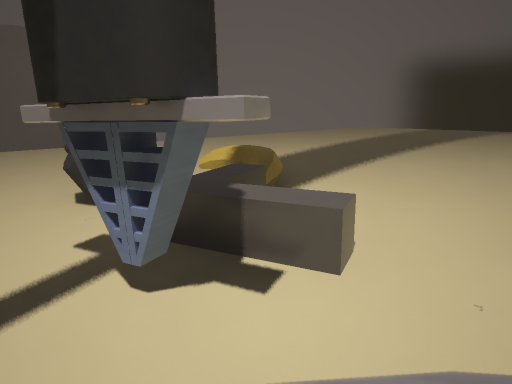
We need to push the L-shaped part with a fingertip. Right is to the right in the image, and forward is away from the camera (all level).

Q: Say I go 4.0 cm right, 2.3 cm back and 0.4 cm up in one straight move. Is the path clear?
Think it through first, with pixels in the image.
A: Path of the gripper's tip: (145, 257) to (263, 276)
Height above the table: 1.2 cm to 1.6 cm
Nothing is in the way.
Answer: Yes
